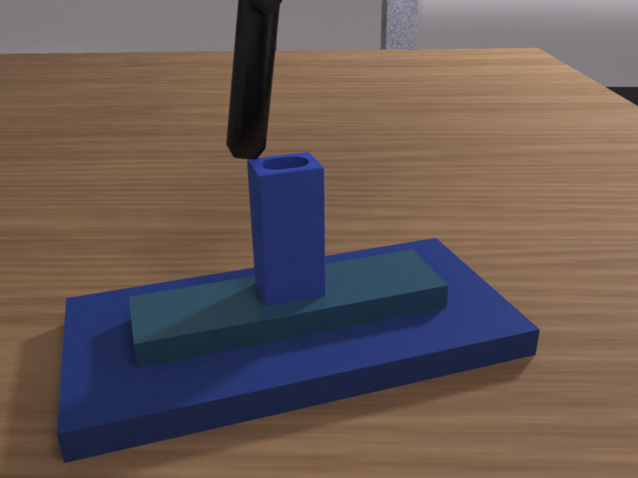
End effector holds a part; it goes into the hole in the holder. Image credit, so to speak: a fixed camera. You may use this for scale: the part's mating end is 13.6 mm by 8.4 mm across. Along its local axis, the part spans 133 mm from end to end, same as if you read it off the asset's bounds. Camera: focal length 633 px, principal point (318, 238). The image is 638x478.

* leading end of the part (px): (245, 157)
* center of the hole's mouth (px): (284, 162)
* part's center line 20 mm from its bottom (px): (250, 98)
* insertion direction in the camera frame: [0.01, 0.90, 0.44]
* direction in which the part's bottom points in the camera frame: [-0.12, 0.96, 0.25]
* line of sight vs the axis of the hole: 71 degrees
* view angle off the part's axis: 82 degrees
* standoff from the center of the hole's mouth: 3 mm
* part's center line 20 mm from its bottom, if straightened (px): (241, 99)
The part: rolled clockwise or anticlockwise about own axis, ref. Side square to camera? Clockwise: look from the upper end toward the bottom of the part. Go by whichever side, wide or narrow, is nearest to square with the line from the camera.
anticlockwise
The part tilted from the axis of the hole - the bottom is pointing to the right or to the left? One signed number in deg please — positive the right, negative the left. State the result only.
-9
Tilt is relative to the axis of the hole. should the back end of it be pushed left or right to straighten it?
left
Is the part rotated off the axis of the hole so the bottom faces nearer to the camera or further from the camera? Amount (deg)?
11 degrees nearer
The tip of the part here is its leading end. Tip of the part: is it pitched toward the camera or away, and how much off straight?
Toward, 11°
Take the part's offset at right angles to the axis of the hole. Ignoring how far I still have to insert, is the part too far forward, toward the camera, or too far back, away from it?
It's too far forward.
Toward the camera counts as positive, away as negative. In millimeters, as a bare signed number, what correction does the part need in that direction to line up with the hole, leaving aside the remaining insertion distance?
-3
